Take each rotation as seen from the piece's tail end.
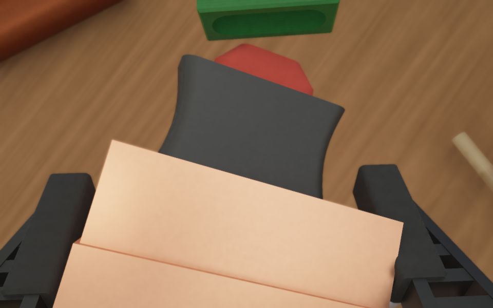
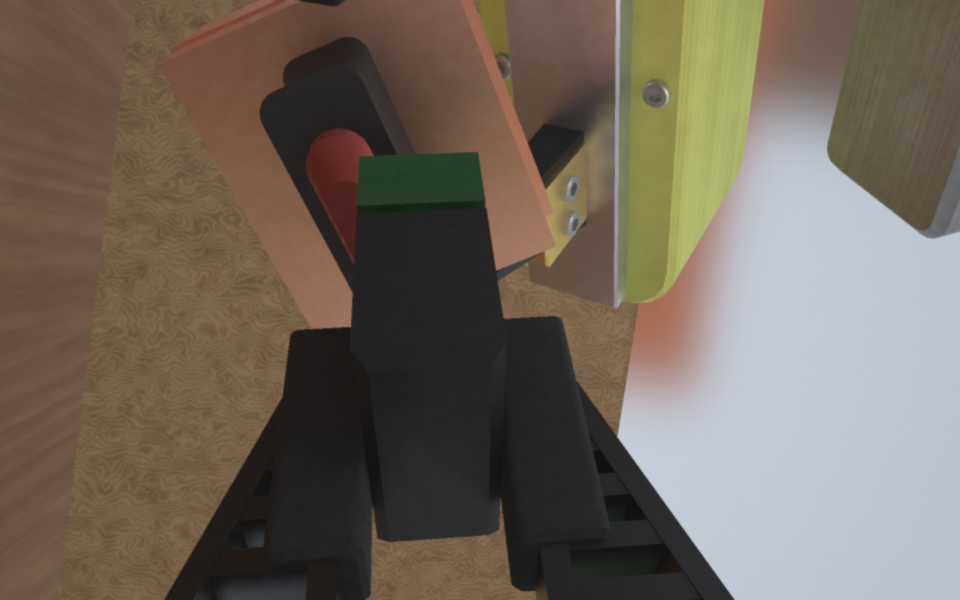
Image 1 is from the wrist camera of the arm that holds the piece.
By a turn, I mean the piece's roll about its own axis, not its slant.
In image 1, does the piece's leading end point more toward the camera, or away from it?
away

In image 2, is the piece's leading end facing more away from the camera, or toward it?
toward

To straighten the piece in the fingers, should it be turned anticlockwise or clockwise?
anticlockwise
